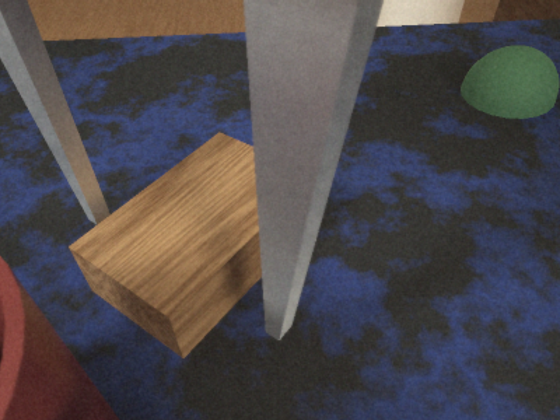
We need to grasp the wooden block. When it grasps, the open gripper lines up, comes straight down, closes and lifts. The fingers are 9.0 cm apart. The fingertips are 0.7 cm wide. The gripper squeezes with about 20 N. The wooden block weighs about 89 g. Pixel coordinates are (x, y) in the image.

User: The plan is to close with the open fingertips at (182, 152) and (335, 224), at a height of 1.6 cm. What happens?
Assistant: It's held firmly, and lifts cleanly.
